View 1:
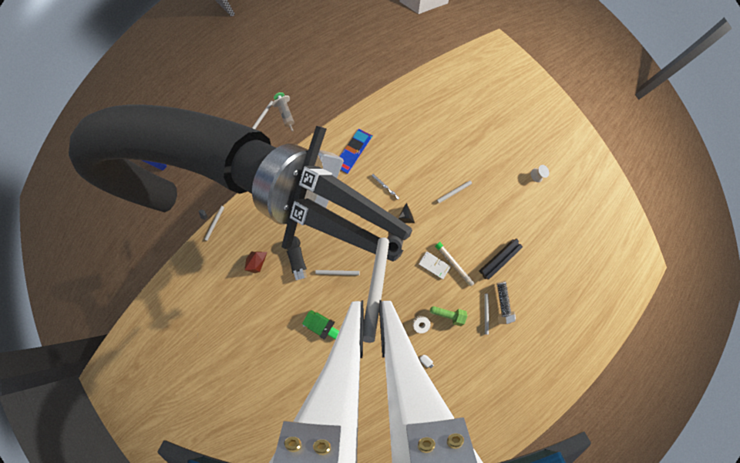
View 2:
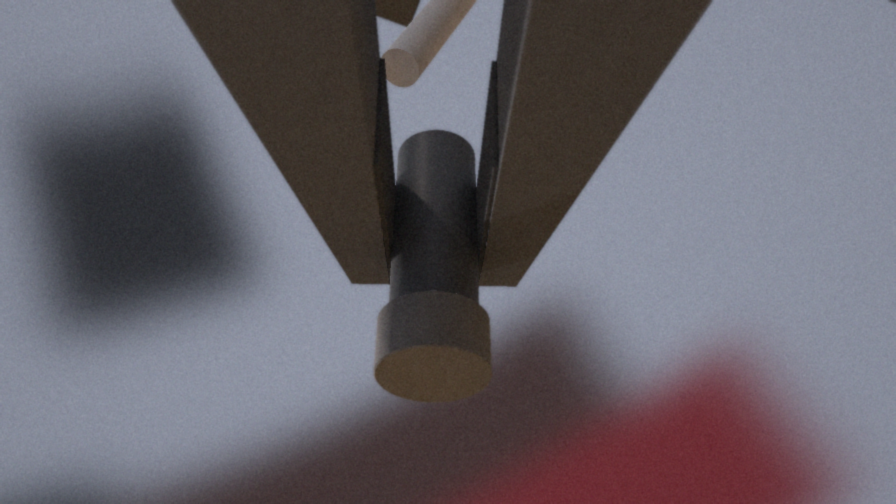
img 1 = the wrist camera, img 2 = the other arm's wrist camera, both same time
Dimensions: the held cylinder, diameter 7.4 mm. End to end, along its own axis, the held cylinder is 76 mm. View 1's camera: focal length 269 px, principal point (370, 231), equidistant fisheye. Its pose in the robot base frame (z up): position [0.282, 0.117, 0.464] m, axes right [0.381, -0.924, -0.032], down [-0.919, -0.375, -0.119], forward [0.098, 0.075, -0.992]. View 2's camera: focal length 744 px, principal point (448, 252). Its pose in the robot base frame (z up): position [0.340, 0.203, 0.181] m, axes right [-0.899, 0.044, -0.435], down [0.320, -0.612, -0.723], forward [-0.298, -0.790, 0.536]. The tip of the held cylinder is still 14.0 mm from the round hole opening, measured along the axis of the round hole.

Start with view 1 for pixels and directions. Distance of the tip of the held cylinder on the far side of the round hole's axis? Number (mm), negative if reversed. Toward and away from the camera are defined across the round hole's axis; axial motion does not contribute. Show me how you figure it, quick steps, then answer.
View 1: tip at (383, 241), round hole at (392, 247)
View 2: tip at (399, 68), round hole at (436, 158)
Let g be the gap along the axis, d the offset away from view 1's camera, and s the offset to the right in view 1
s ≈ -7.7 mm
In view 1 it looks -1.7 mm out along the axis: 0.37 g + 0.93 d + 0.05 s = -1.7
In view 2 it looks 15.6 mm out along the axis: 0.71 g - 0.03 d - 0.71 s = 15.6
Solving: g = 14.0 mm, d = -7.0 mm
=> -7.0
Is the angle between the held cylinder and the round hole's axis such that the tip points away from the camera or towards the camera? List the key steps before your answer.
If it were straight, the held cylinder would be seen about 21° from end-on
It's seen about 41° from end-on
Its rear end leans 41 - 21 = 20° away from the camera, so its tip points towards the camera
=> towards
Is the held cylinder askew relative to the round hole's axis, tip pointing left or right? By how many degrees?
left, 9°
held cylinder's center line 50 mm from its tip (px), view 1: (374, 299)
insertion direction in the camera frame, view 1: [0.20, -0.30, 0.93]
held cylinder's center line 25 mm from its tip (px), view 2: (445, 11)
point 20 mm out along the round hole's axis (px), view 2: (437, 83)
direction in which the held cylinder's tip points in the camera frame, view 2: [-0.32, 0.63, -0.71]
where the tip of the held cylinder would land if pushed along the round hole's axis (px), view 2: (395, 122)
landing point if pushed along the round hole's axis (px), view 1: (386, 235)
